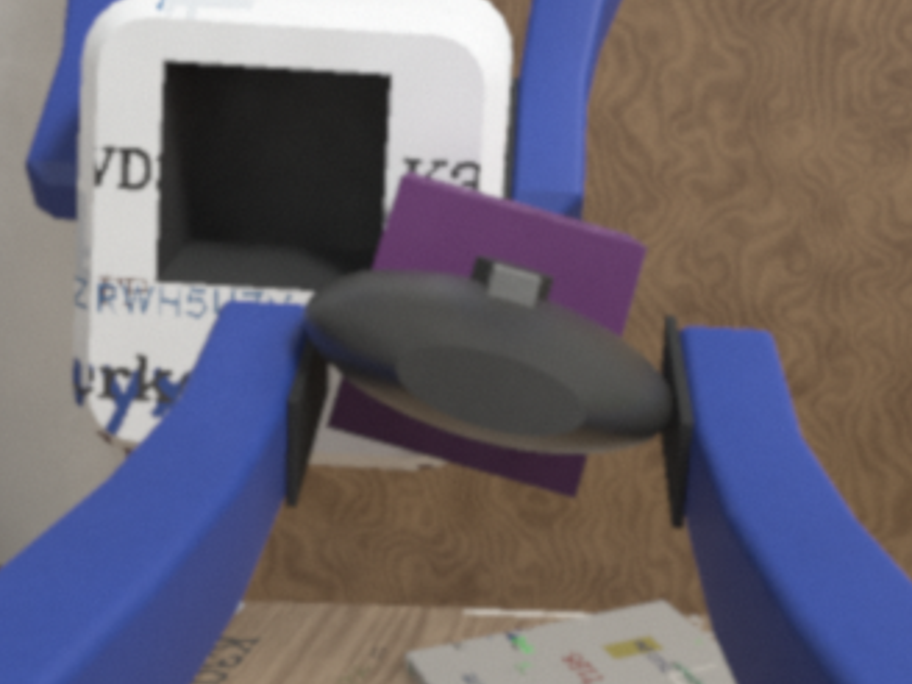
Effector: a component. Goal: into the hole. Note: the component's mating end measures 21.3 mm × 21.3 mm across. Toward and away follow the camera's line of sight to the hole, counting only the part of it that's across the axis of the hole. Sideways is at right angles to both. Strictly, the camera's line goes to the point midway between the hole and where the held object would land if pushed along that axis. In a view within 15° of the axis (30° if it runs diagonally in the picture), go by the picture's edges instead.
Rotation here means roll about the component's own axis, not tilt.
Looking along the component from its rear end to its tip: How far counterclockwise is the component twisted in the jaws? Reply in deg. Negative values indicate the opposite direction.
-13
